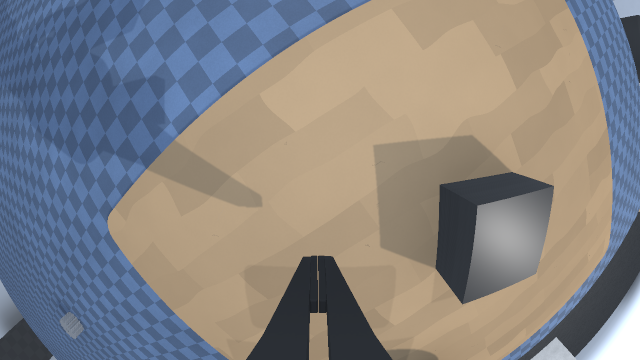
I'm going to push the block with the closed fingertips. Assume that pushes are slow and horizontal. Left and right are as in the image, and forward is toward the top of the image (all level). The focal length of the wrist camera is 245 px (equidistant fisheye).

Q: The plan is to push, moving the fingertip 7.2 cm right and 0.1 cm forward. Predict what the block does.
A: It slides along with almost no turn.

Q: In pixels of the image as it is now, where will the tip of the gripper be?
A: [485, 246]

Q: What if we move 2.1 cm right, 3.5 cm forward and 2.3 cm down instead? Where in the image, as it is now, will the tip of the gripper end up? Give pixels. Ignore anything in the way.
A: [368, 157]
